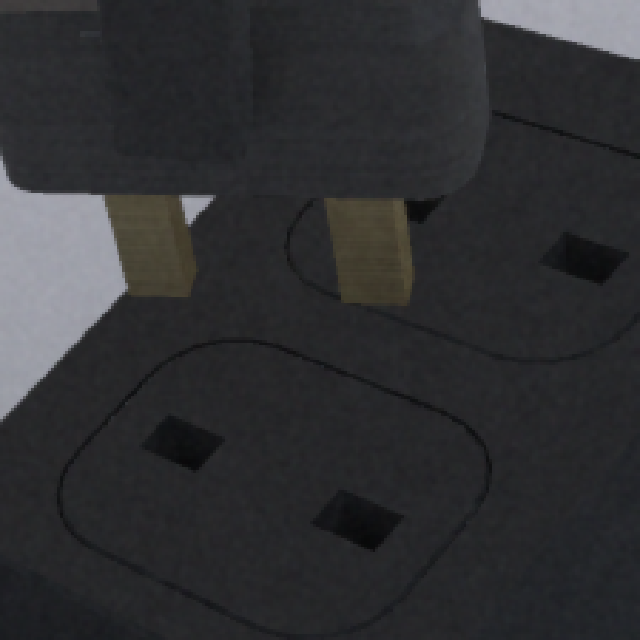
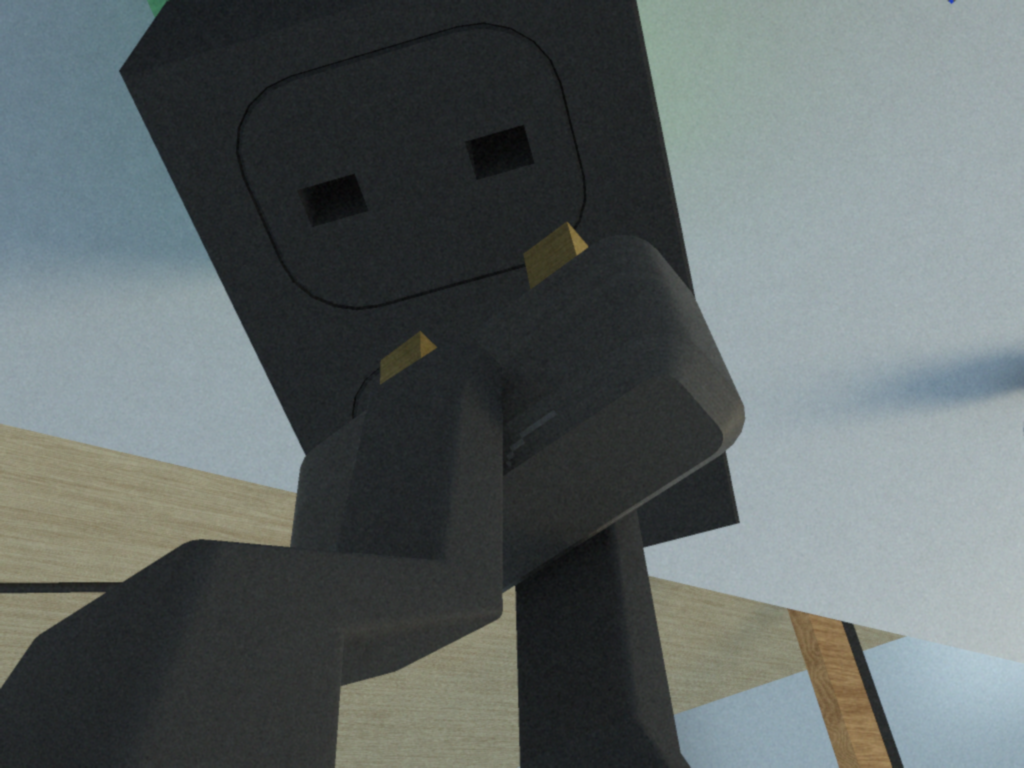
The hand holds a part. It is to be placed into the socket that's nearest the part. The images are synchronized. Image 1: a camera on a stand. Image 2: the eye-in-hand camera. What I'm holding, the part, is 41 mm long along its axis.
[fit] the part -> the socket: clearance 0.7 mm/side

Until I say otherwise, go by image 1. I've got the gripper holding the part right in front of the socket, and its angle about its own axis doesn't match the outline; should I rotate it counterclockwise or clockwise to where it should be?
Rotate it 23° clockwise.
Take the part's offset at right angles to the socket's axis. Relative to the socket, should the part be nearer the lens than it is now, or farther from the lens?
Nearer
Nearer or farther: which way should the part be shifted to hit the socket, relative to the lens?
Nearer
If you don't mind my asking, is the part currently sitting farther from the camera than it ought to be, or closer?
farther
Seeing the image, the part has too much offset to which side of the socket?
The right
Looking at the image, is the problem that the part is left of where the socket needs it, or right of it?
It's right of it.
